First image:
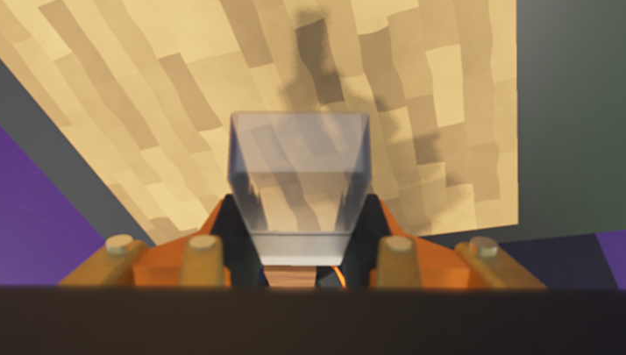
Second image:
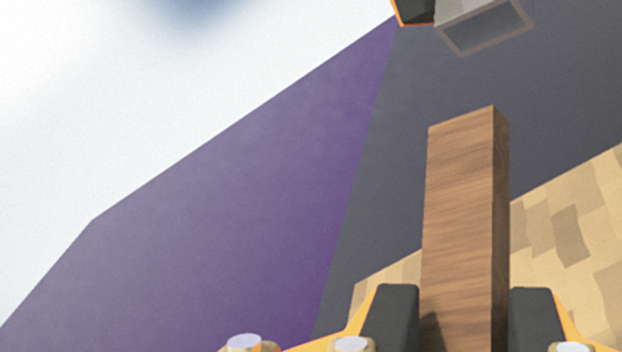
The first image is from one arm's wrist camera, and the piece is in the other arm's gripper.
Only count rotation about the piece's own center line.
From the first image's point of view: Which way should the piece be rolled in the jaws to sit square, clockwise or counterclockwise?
Counterclockwise
